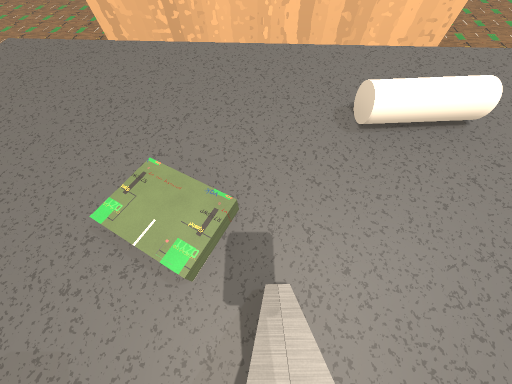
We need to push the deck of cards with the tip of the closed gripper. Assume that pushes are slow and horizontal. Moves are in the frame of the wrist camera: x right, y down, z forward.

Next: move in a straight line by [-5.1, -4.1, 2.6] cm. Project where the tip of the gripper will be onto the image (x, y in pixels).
[204, 218]

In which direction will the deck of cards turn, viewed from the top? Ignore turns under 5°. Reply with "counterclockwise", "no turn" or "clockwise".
counterclockwise

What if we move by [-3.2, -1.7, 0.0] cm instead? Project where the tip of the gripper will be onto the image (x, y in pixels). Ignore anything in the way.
[226, 263]

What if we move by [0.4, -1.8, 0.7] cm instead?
[281, 258]

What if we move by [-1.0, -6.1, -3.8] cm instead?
[263, 193]

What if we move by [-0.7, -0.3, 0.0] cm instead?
[266, 285]
